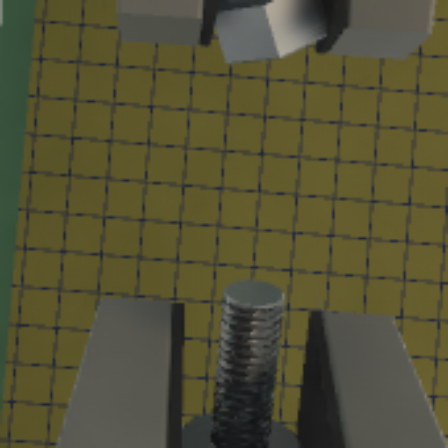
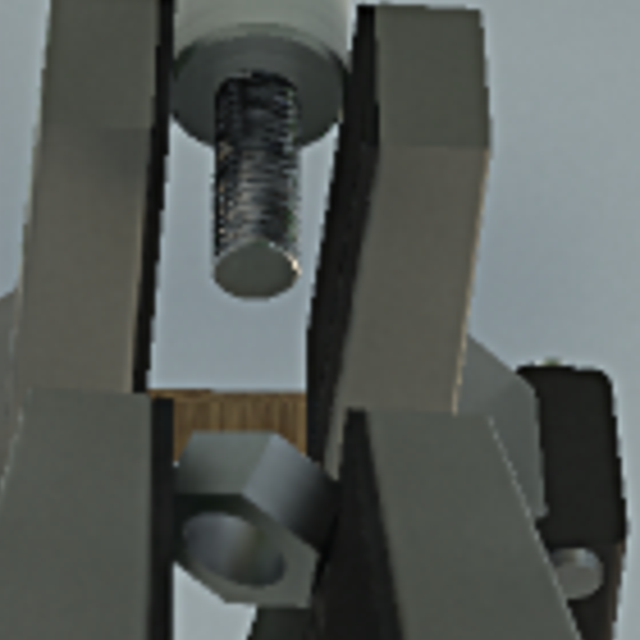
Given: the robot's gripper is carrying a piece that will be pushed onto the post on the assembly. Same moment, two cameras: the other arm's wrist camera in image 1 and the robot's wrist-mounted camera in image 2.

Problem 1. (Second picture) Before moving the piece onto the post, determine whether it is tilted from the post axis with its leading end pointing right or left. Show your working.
Leading end at (267, 485)
10 mm back along its center line: (201, 615)
If it were straight, that would be at (266, 628)
The difference has a component of 64.5 px left
At about 17.82 px/mm, that's 64.5 / 17.82 = 3.6 mm
Its back end leans asin(3.6 / 10) = 21° that way, so its leading end points right
Answer: right
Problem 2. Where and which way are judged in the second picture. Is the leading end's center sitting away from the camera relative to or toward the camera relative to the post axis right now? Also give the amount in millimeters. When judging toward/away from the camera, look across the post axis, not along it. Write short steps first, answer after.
The second picture: leading end at (267, 485), post at (255, 273)
The first picture: leading end at (277, 41), post at (254, 292)
Let g be the gap along the axis, d the offset away from the second picture's camera, and s the offset to the right in the second picture
s ≈ 0.9 mm
In the second picture it looks 12.4 mm out along the axis: 0.75 g + 0.66 d = 12.4
In the first picture it looks 22.9 mm out along the axis: 0.9 g - 0.43 d + 0.07 s = 22.9
Solving: g = 22.3 mm, d = -6.5 mm
Answer: 6.5 mm toward
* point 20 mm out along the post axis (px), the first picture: (274, 87)
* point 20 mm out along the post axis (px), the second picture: (252, 517)
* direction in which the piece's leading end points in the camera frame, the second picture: [0.41, -0.72, 0.56]
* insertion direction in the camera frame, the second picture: [0.05, -0.79, 0.62]
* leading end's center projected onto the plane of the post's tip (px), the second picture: (269, 206)
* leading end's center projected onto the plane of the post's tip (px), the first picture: (255, 263)
